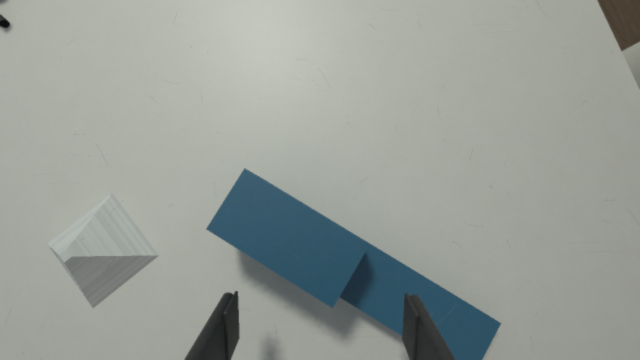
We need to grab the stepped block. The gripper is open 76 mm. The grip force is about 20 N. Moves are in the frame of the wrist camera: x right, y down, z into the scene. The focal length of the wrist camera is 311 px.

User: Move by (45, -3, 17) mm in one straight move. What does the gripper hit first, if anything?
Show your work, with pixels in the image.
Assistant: Path of the gripper's tip: (320, 315) to (406, 296)
Height above the table: 50 mm to 33 mm
After 25 mm, a finger hits the stepped block at (291, 282).
Answer: The stepped block

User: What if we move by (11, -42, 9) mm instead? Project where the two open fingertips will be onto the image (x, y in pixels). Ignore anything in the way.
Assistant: (265, 221) and (419, 222)

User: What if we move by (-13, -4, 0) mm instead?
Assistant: (211, 304) and (375, 306)

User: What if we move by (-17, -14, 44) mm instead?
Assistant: (230, 260) and (355, 261)

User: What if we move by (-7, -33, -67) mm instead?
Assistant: (138, 298) and (445, 302)

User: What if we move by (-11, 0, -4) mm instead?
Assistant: (212, 318) and (381, 320)
